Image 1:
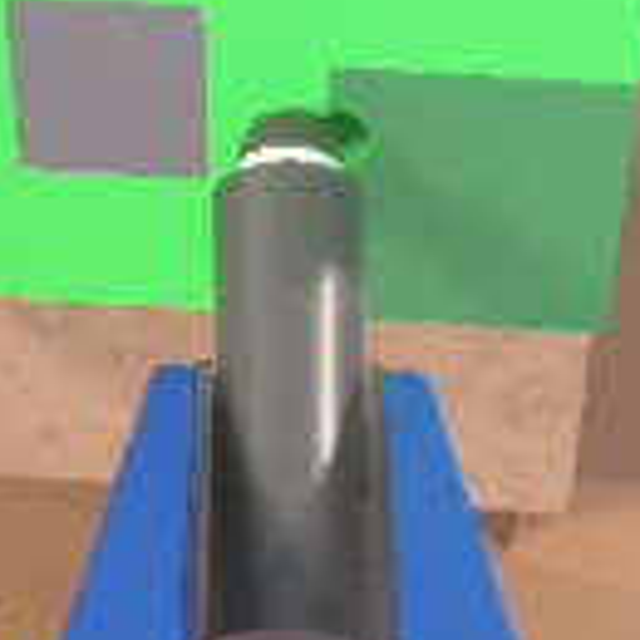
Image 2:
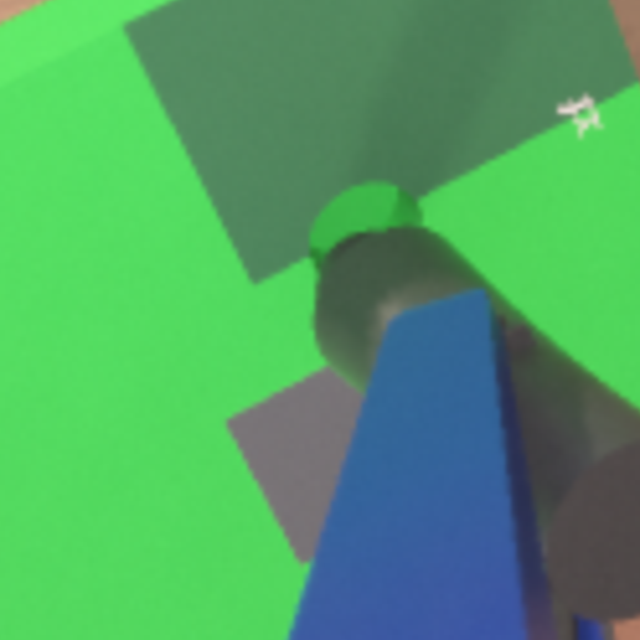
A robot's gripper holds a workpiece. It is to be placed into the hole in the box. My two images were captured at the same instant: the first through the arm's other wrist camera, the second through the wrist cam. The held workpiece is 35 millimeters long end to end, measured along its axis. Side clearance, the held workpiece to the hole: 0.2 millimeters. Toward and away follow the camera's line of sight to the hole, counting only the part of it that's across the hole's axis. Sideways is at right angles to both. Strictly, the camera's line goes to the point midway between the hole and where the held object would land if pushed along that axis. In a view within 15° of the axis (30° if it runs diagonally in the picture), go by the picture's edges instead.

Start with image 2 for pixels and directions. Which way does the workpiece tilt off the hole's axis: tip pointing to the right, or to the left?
left
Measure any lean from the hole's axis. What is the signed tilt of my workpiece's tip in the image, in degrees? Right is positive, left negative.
-8°
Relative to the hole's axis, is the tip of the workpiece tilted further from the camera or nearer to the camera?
further
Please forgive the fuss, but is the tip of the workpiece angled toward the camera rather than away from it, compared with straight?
No
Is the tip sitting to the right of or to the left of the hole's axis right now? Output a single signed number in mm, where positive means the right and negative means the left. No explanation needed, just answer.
-1.8
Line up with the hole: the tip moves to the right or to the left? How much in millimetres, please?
right, 1.8 mm
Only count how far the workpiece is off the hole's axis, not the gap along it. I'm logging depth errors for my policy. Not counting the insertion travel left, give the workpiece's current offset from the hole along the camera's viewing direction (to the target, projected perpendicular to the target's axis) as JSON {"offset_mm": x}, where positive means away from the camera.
{"offset_mm": 1.5}
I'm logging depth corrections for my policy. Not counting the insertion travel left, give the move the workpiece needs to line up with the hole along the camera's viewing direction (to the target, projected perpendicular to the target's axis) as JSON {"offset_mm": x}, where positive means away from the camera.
{"offset_mm": -1.5}
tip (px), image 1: [290, 130]
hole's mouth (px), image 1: [315, 140]
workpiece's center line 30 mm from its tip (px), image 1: [288, 577]
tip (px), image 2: [356, 273]
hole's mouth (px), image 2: [367, 236]
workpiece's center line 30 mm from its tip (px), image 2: [588, 487]
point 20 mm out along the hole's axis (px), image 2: [477, 405]
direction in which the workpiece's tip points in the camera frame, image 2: [-0.47, -0.30, 0.83]
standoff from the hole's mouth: 0.6 mm
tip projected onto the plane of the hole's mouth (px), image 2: [354, 268]
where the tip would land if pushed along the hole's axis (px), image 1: [290, 123]
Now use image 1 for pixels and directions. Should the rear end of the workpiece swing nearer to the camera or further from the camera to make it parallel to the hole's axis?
nearer
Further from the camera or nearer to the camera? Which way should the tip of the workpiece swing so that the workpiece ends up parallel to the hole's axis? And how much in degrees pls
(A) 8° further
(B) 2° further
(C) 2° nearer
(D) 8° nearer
A
